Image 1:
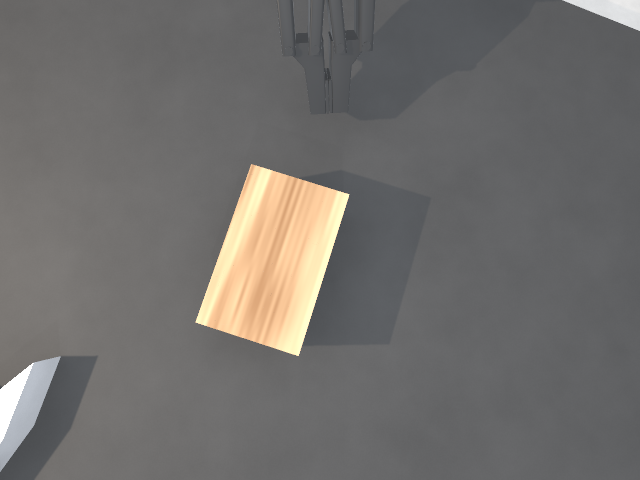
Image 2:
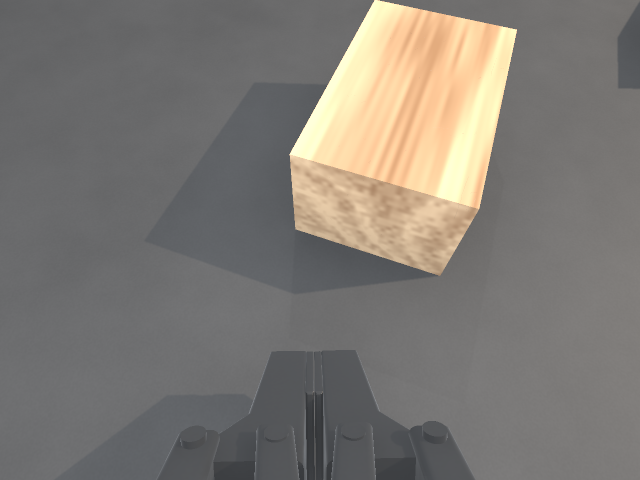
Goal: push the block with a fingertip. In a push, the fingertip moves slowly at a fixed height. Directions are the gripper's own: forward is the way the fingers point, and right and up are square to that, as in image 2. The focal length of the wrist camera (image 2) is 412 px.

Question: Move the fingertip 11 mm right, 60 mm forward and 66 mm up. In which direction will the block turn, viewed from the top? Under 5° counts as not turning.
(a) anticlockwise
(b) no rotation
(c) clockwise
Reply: c
